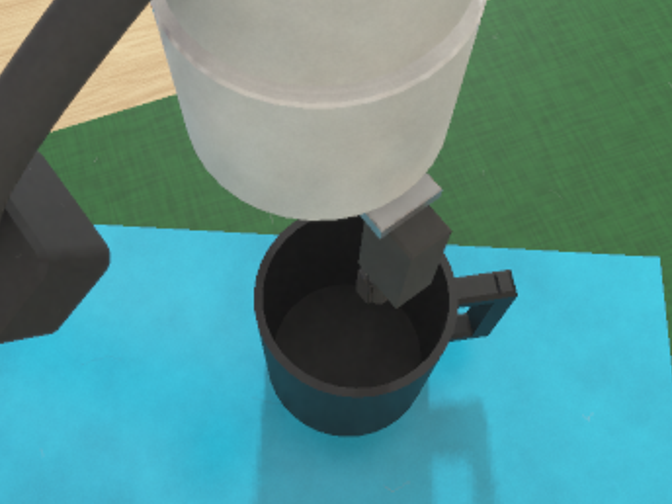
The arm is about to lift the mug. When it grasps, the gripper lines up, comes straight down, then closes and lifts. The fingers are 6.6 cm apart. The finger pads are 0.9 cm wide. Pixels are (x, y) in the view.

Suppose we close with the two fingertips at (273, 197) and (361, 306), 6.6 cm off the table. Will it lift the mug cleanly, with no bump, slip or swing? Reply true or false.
true
